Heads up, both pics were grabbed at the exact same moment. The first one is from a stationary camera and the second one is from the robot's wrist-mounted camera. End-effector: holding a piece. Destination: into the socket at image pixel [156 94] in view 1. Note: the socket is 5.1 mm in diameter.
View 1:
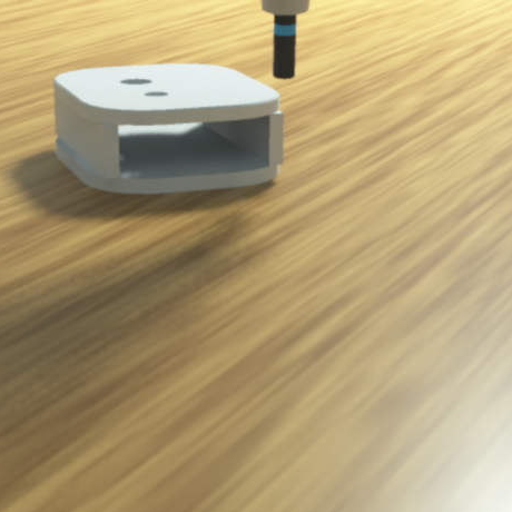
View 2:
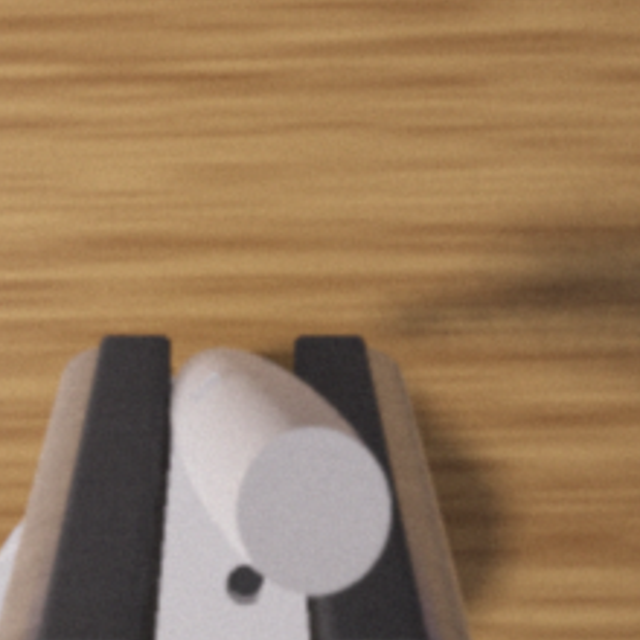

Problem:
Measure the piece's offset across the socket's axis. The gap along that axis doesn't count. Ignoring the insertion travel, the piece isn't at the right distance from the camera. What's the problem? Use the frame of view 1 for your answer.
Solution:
It's too close to the camera.
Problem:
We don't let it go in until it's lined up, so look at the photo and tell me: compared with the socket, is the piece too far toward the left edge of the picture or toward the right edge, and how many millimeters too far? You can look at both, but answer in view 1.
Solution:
Toward the right edge, 26.0 mm
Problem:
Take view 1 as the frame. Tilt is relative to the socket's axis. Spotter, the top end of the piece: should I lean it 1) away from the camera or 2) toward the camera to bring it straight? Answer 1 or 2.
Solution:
1
